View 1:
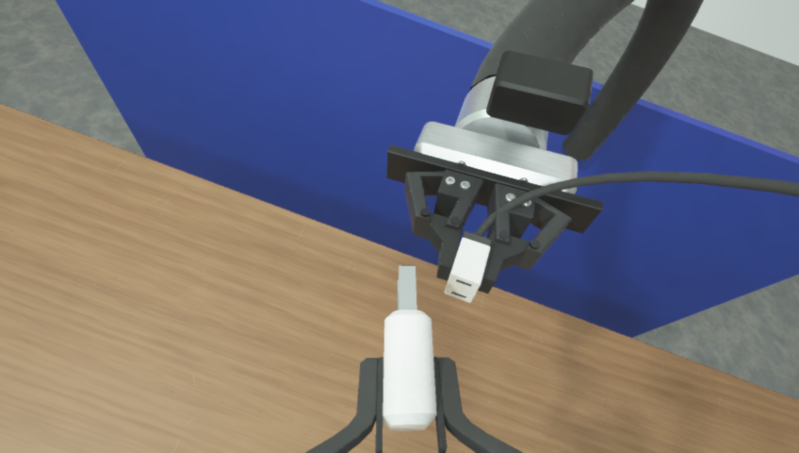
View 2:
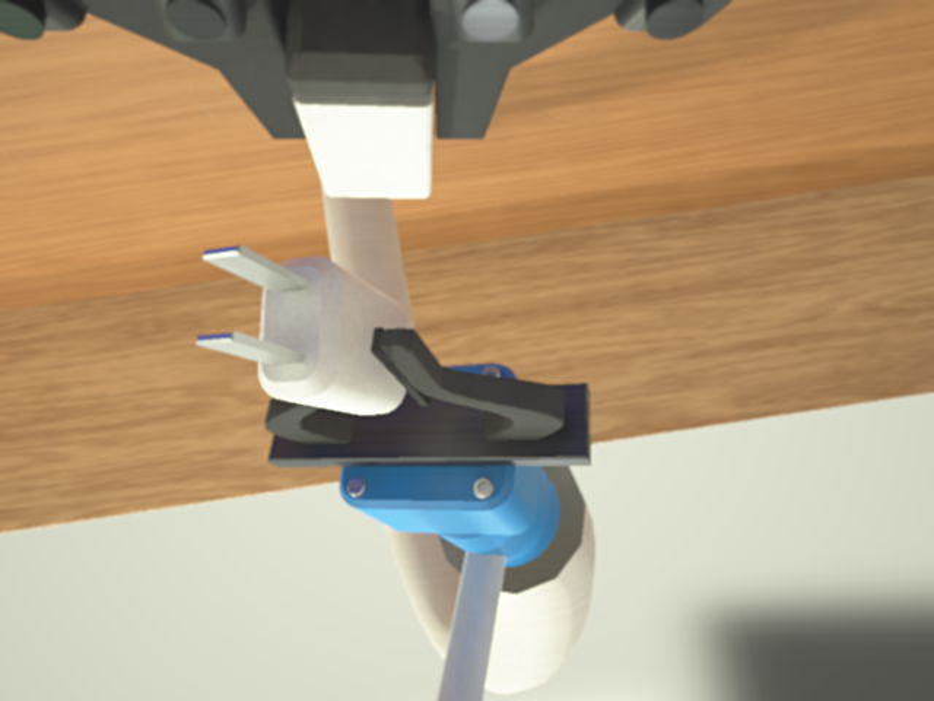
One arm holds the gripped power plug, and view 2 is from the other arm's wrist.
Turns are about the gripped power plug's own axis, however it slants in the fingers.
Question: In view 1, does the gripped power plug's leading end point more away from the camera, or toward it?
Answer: Away
